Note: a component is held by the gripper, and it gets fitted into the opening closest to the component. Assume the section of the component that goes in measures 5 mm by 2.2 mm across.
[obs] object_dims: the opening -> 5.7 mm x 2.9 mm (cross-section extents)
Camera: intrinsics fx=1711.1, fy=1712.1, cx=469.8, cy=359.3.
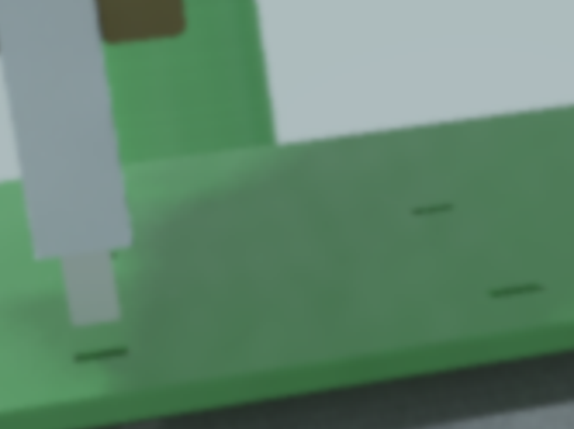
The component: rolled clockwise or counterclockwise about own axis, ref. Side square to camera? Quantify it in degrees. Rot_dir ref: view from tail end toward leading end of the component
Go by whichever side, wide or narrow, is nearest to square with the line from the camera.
Hard to tell from this view: somewhere between 17 degrees clockwise and 17 degrees counterclockwise. A closer look or another angle would help.
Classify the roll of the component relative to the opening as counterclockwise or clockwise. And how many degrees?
Unclear from this view: somewhere between 14 degrees clockwise and 19 degrees counterclockwise. I'd look again from closer, or from another side.
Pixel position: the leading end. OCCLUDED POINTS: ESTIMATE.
(96, 320)
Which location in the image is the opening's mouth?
(102, 354)
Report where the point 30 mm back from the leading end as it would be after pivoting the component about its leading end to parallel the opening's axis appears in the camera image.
(48, 32)
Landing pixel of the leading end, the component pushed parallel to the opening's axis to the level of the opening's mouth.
(102, 354)
